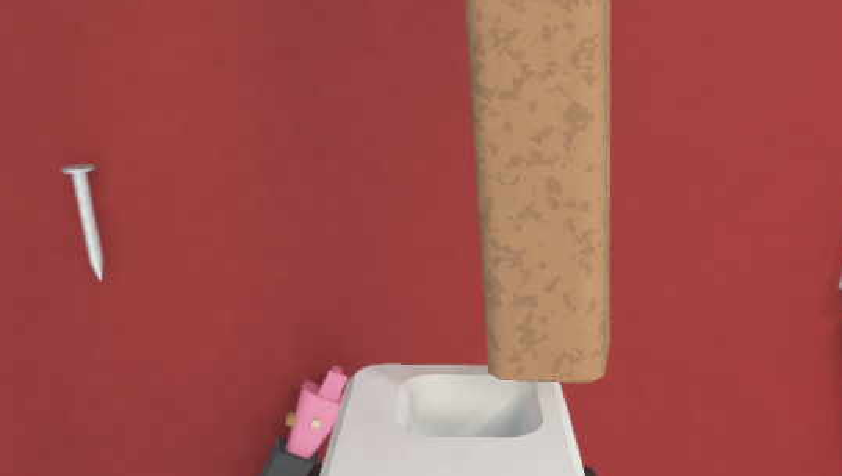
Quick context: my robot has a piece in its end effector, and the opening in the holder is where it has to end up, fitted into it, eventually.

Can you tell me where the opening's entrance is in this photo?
(468, 403)
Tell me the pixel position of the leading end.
(550, 357)
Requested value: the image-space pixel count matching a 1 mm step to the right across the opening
7.0
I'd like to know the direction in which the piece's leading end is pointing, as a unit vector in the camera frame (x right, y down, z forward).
[0.07, 0.90, 0.42]
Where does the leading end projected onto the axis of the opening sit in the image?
(469, 350)
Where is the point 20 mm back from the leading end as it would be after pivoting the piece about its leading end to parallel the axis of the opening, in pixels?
(559, 213)
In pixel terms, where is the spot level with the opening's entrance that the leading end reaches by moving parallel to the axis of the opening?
(547, 411)
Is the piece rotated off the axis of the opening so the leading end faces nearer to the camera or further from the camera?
Further
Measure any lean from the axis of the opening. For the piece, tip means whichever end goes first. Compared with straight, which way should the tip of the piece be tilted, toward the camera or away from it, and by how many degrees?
Toward the camera, 3°
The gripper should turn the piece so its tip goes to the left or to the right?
So the tip goes to the left.
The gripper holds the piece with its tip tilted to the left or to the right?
The tip is tilted to the right.
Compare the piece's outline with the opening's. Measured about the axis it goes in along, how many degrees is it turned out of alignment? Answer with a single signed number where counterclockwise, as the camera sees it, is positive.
-13 degrees
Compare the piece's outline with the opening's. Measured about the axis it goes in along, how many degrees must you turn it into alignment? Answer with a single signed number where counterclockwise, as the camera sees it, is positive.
+13 degrees
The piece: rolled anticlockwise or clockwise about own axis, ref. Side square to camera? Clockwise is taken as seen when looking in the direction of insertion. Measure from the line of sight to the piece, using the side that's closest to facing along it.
Clockwise
